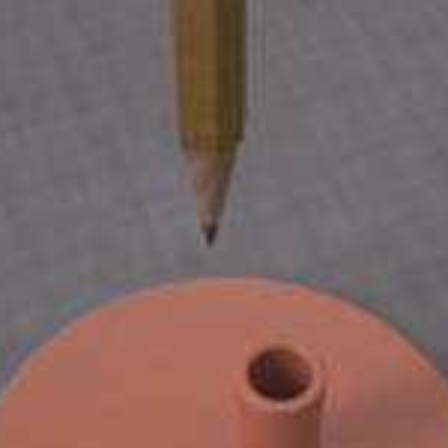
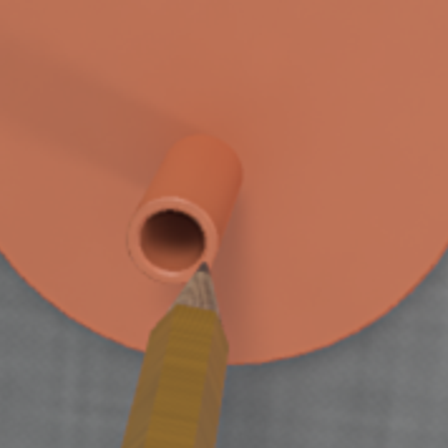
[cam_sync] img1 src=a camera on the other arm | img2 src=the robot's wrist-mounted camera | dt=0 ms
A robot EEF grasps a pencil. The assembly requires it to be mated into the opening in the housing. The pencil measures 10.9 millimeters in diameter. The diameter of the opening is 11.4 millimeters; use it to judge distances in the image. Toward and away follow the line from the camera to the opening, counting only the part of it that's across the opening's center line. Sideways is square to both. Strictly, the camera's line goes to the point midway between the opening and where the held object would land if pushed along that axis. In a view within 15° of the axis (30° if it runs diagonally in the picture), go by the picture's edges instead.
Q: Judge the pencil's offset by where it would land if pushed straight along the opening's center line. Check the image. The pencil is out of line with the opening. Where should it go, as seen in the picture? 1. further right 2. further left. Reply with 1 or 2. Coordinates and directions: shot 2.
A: 2
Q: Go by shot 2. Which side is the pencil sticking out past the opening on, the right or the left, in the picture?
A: right
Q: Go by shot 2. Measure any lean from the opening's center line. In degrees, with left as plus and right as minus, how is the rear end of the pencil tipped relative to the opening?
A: -4°
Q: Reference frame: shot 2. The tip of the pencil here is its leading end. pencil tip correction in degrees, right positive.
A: 4
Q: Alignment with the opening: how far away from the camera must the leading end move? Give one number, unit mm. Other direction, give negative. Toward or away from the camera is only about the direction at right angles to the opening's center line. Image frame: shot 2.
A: 11
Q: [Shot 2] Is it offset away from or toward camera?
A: Toward
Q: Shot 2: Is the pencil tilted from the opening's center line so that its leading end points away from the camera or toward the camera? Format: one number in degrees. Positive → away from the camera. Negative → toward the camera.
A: -1
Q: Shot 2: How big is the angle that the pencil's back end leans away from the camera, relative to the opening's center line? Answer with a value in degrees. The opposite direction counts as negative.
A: 1
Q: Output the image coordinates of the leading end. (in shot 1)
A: (211, 243)
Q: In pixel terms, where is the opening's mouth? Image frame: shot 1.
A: (280, 372)
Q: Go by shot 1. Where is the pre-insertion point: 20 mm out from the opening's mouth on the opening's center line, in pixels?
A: (282, 303)
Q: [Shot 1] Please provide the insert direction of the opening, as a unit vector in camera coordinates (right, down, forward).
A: [0.07, 0.52, 0.85]
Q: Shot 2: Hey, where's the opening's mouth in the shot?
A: (171, 242)
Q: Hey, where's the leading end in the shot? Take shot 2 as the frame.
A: (204, 265)
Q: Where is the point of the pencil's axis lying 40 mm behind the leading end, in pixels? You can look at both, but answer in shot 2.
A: (176, 406)
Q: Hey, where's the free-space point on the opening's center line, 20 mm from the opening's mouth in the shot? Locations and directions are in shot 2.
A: (150, 289)
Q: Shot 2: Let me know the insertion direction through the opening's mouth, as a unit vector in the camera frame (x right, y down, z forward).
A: [0.08, -0.24, 0.97]
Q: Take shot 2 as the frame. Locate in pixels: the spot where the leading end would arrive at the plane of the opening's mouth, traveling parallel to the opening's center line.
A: (228, 200)
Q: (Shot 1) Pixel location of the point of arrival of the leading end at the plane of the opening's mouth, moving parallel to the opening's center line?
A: (217, 345)
